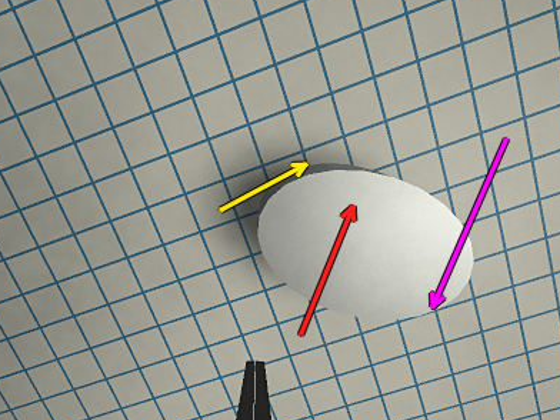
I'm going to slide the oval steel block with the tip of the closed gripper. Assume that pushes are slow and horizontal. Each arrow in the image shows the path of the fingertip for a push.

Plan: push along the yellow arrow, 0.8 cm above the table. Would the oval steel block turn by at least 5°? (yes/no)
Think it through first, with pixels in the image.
The push goes from (221, 209) to (305, 164).
In the image, it goes mostly right.
The center of mass is at (356, 238). Projected to the push's height, it's at (351, 232).
The push's line passes above the center of mass.
Pushing right, above the center of mass, turns it clockwise.
Answer: yes
